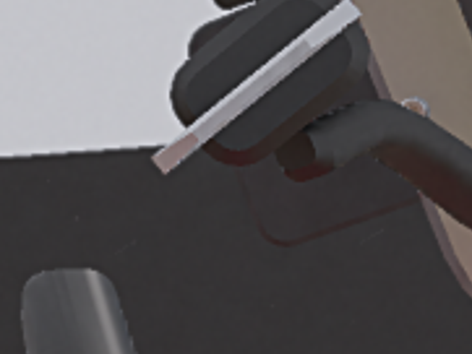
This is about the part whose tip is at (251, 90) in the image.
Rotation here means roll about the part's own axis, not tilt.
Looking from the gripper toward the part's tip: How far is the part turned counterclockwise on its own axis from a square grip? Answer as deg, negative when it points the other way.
-18

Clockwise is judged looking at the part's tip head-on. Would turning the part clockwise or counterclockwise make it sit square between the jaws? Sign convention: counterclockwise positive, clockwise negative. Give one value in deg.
-18
